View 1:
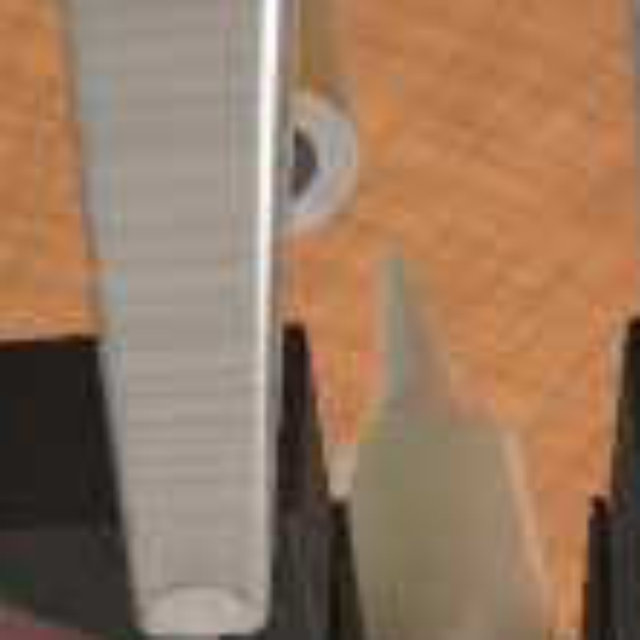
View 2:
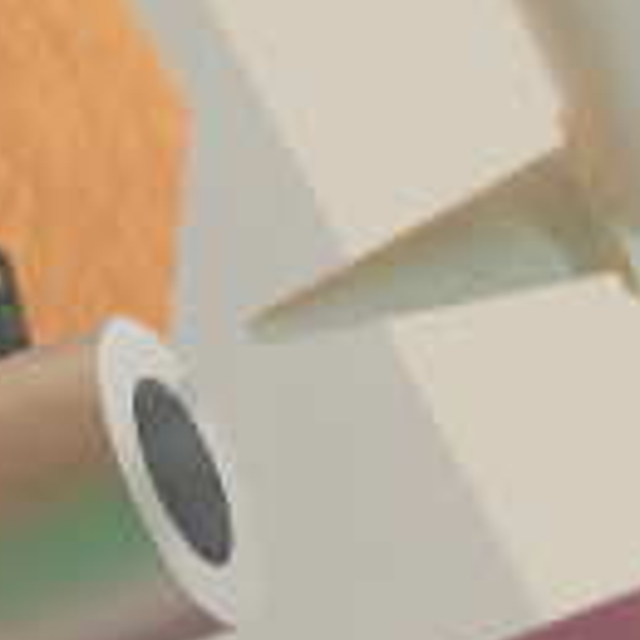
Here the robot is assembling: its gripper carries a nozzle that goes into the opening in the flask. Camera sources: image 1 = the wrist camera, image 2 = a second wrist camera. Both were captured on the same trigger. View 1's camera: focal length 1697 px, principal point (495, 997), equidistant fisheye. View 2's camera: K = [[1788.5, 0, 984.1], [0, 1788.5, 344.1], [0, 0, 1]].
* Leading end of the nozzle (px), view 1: (391, 252)
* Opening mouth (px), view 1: (247, 167)
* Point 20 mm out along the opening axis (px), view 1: (264, 347)
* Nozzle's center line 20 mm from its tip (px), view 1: (422, 434)
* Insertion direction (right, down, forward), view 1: [-0.15, -0.93, 0.32]
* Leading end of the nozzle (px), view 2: (254, 332)
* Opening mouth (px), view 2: (184, 471)
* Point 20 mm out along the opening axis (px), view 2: (535, 340)
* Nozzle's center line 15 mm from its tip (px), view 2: (488, 245)
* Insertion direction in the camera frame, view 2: [-0.93, 0.36, -0.12]
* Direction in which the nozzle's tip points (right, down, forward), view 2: [-0.92, 0.36, -0.12]
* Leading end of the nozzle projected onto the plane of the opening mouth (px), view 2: (204, 350)
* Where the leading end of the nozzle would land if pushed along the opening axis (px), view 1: (387, 226)

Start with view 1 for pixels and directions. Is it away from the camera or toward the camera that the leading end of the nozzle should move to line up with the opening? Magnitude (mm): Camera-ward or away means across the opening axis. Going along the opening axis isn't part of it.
9.0 mm toward

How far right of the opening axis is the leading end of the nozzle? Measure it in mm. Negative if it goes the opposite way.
10.7

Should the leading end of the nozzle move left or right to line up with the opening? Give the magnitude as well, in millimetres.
10.7 mm left
